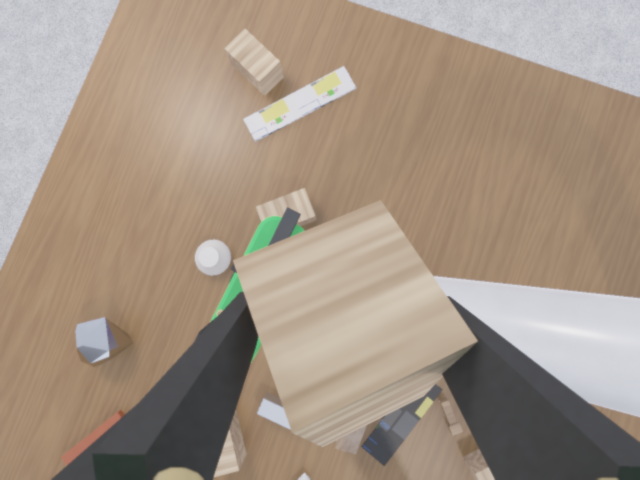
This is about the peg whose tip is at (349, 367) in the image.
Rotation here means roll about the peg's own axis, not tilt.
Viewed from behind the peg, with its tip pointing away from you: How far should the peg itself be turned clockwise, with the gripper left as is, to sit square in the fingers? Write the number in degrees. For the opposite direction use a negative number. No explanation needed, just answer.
25
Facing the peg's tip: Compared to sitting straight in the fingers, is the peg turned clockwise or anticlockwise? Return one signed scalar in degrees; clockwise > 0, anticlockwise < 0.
25
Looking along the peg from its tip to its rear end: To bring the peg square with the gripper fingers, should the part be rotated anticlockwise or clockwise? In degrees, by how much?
anticlockwise, 25°
